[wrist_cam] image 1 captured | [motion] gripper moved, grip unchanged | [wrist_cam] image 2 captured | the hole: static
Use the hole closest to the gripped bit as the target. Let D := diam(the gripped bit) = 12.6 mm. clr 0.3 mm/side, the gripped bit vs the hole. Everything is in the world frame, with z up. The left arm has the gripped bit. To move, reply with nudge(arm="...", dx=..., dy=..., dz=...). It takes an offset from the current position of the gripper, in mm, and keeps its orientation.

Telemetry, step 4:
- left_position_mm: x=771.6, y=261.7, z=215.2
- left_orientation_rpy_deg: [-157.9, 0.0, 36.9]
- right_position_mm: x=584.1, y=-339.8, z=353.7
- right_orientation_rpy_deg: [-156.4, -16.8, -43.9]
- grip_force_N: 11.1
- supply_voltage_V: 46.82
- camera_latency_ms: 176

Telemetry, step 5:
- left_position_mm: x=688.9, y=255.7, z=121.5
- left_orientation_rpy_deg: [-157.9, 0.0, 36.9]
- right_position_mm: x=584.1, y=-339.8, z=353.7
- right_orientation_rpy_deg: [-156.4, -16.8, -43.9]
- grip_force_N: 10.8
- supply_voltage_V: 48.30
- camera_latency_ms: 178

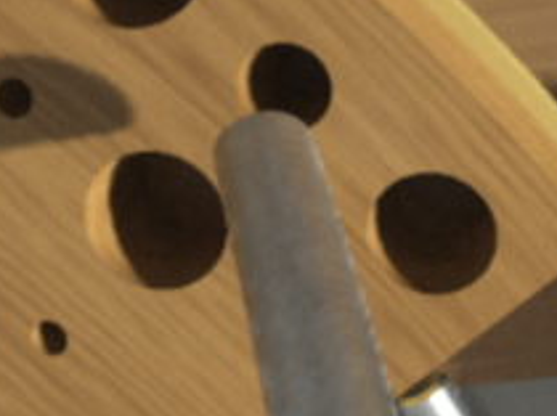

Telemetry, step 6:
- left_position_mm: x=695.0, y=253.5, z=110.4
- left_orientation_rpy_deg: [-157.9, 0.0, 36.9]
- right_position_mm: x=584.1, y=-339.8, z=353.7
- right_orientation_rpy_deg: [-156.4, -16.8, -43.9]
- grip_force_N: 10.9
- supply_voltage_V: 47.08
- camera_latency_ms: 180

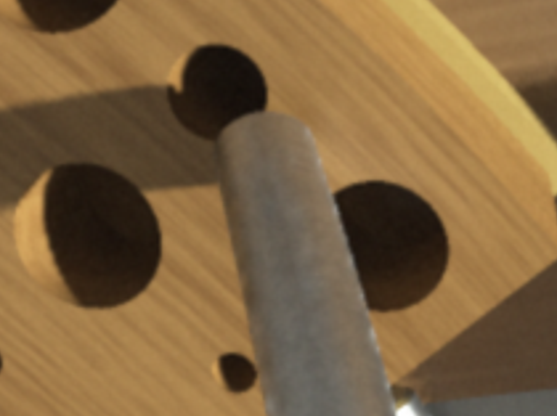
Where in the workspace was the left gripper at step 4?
x=771.6, y=261.7, z=215.2

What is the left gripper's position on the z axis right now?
110.4 mm

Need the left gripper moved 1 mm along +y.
nudge(arm="left", dx=0.0, dy=1.0, dz=0.0)

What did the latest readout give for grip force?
10.9 N
